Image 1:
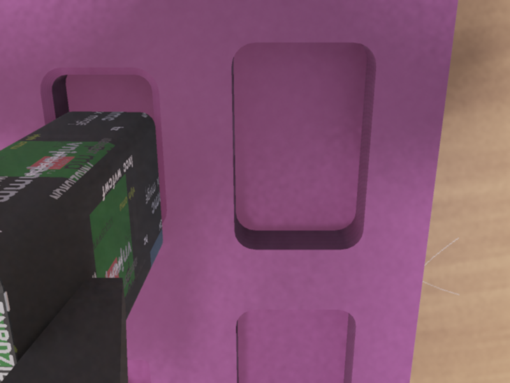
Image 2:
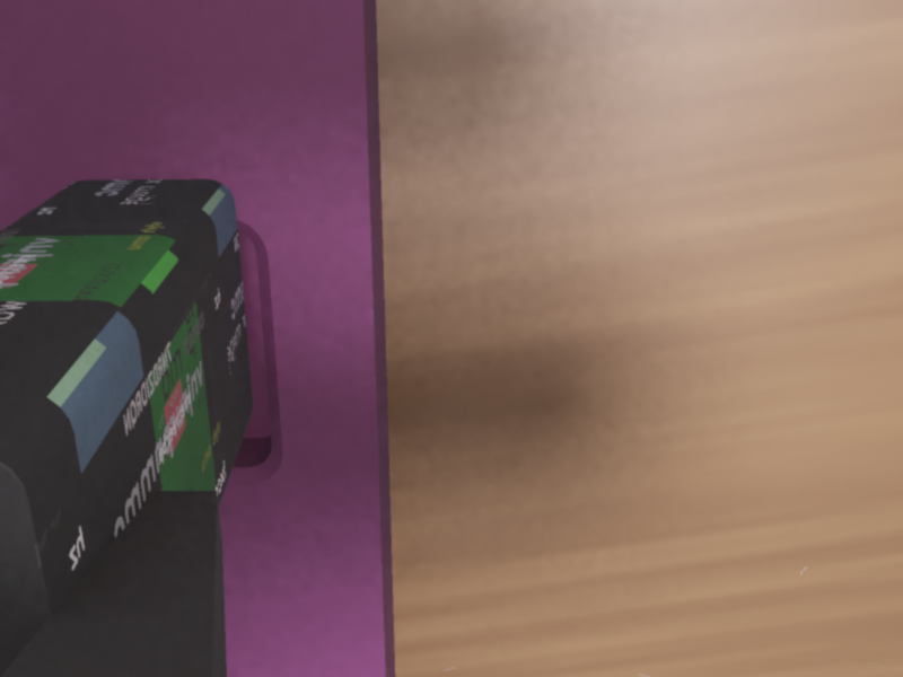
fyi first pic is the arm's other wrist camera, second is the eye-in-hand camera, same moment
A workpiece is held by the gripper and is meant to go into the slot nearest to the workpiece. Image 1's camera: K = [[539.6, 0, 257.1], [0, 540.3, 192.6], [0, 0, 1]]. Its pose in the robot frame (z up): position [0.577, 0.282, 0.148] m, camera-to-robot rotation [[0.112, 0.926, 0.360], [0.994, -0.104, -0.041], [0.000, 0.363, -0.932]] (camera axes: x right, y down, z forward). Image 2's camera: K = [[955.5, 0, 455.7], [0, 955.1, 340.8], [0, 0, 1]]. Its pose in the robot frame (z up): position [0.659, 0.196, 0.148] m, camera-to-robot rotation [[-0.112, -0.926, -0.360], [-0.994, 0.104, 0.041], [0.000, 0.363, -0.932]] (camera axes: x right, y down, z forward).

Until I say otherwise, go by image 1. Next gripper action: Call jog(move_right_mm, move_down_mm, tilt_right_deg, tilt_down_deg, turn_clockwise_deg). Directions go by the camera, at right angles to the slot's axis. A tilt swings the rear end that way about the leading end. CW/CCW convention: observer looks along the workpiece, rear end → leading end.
jog(-1.3, -7.8, 2, 1, 0)
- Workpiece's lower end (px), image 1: (113, 184)
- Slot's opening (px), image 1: (106, 153)
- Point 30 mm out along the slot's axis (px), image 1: (65, 199)
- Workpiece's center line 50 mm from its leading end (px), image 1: (23, 287)
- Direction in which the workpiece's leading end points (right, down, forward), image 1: [0.04, -0.35, 0.94]
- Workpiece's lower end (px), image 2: (161, 309)
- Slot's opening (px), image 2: (178, 358)
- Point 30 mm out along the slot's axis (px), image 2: (107, 458)
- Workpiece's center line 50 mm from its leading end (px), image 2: (28, 497)
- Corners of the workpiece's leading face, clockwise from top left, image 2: (57, 180), (233, 178), (255, 425), (96, 428)
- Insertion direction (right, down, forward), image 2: [0.00, -0.36, 0.93]
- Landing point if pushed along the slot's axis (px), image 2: (163, 307)
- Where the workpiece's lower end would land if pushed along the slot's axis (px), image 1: (114, 183)
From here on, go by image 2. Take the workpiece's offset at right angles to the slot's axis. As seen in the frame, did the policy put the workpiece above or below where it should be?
Above
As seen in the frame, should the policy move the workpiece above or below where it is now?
Below
